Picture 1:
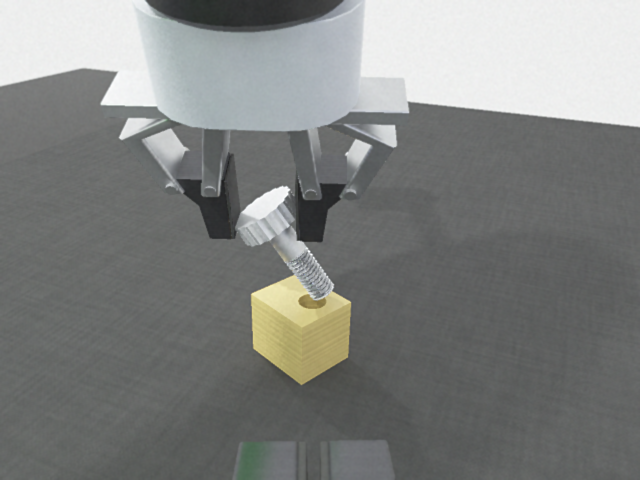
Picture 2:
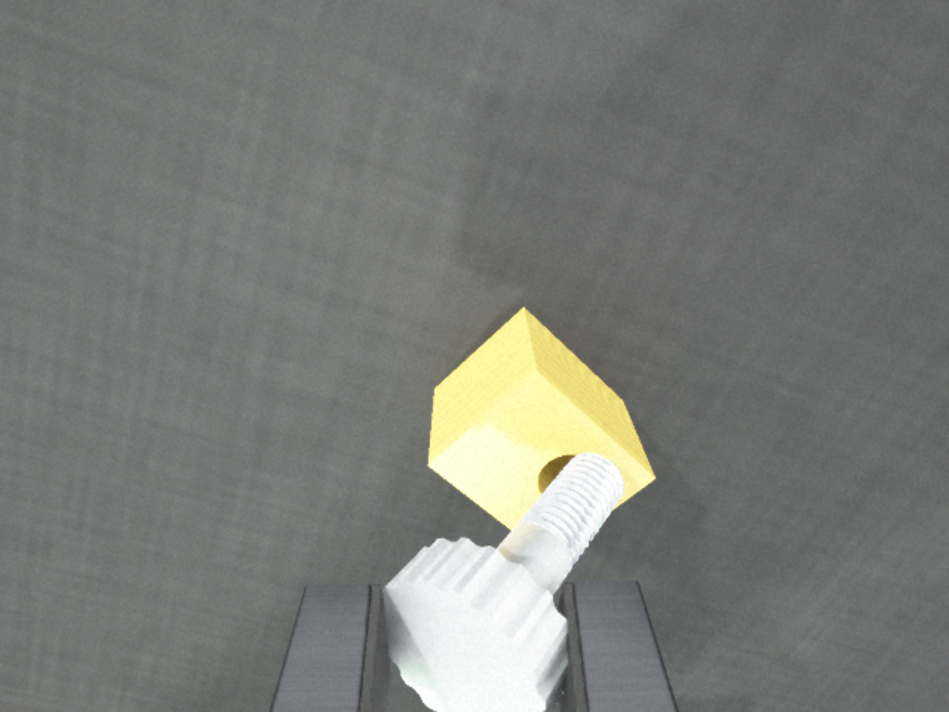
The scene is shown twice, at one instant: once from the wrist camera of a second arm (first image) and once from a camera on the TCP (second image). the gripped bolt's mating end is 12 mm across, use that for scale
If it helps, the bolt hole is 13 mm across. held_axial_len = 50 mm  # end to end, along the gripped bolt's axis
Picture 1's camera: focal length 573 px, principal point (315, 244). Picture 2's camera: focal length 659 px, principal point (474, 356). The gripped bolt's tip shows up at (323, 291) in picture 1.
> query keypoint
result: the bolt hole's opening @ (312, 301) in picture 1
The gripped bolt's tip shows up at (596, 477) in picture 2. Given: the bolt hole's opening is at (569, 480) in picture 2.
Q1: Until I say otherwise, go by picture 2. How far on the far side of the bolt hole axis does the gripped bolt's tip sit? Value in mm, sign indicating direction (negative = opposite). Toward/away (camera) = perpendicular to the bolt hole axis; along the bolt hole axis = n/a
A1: -2
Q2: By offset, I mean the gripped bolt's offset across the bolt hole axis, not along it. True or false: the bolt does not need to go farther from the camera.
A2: False
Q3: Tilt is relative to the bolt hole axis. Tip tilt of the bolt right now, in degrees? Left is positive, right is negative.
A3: -32°
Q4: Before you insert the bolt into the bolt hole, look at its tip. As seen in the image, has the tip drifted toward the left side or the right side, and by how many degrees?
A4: The right side, 32 degrees
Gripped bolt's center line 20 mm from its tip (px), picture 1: (299, 259)
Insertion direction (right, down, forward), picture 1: [-0.02, 0.89, 0.46]
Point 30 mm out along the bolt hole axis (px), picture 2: (594, 594)
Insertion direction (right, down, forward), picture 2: [-0.01, -0.45, 0.89]
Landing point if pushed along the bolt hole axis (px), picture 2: (593, 467)
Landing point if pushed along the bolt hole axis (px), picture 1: (323, 297)
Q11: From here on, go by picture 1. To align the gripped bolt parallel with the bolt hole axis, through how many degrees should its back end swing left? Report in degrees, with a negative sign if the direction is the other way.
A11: -33
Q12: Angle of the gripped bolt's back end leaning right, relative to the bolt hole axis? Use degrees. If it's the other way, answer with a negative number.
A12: -33
